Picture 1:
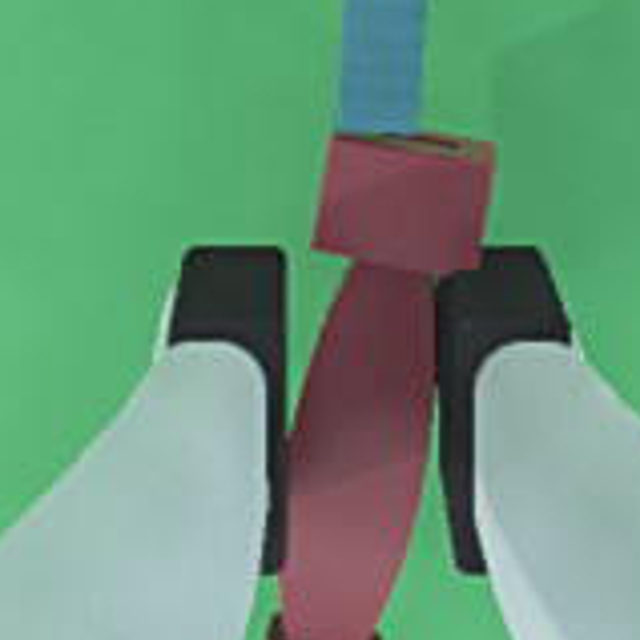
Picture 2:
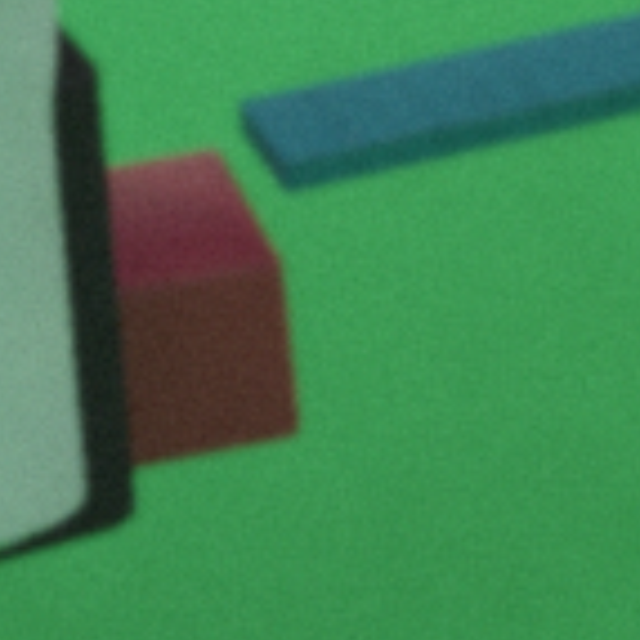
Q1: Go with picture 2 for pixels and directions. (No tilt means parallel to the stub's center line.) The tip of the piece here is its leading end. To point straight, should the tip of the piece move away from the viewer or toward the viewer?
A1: away
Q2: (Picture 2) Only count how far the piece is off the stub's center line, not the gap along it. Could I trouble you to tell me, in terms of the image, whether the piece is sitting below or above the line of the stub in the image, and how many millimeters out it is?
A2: Below, 5.3 mm
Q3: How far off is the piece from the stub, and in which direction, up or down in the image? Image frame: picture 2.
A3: 5.3 mm down
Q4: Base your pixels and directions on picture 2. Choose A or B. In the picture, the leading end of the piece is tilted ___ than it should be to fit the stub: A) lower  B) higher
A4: A
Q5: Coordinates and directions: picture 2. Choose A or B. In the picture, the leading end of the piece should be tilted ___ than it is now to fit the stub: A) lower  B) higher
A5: B
